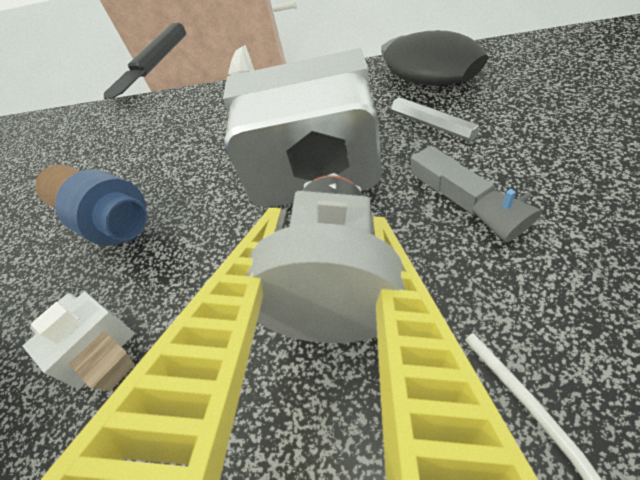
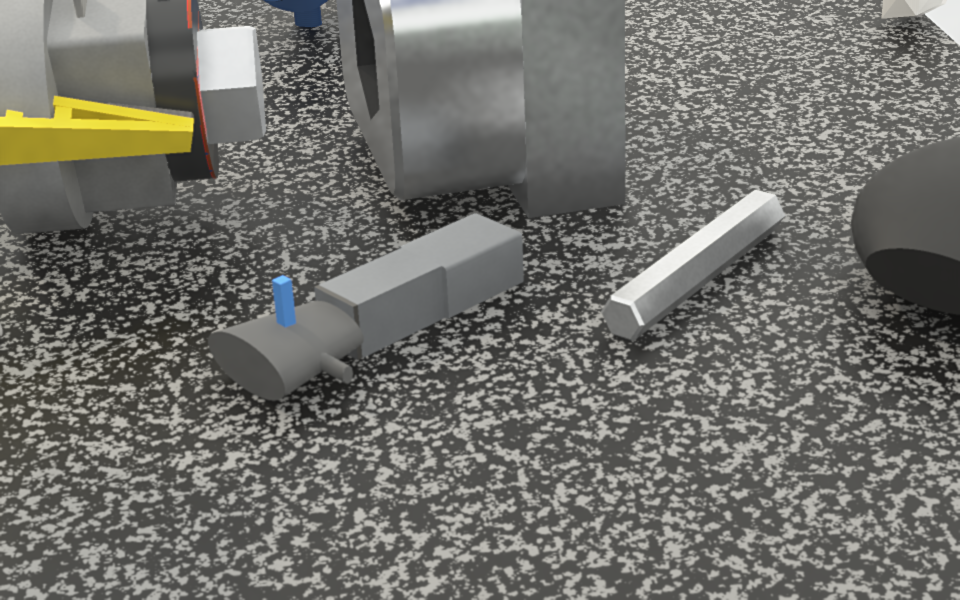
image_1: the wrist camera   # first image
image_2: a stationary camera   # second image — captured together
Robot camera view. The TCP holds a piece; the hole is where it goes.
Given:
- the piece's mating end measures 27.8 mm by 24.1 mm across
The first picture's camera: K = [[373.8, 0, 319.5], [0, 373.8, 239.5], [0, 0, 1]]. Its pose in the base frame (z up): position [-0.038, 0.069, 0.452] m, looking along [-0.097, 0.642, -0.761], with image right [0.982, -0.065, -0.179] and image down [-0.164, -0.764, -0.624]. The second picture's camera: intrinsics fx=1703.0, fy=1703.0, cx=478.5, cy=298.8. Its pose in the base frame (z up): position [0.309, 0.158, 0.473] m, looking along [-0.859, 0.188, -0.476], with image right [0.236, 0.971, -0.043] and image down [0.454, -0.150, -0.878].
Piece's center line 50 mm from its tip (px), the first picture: [324, 295]
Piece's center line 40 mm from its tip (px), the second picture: [75, 96]
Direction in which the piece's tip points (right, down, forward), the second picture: [0.99, -0.09, 0.06]
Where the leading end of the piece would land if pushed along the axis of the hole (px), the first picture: [327, 160]
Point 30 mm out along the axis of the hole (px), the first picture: [322, 203]
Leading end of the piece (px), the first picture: [331, 195]
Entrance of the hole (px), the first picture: [318, 159]

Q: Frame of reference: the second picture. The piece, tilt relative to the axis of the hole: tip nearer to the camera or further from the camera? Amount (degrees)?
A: Nearer, 7.9°

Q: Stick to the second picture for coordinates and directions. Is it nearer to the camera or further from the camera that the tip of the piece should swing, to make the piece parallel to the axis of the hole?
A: Further
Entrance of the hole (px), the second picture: [365, 53]

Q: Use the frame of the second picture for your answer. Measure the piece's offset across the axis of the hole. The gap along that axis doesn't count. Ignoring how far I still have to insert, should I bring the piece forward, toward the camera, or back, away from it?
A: I should bring it back.

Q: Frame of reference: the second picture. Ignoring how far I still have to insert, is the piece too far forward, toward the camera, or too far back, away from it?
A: It's too far forward.
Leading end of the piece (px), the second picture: [259, 81]

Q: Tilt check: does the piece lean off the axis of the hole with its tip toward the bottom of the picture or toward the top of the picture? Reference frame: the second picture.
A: Down

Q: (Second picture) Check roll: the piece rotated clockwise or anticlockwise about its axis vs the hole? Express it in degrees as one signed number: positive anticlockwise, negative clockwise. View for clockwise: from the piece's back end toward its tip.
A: -12.9
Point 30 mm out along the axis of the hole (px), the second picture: [231, 70]
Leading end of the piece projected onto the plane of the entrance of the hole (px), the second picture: [369, 67]
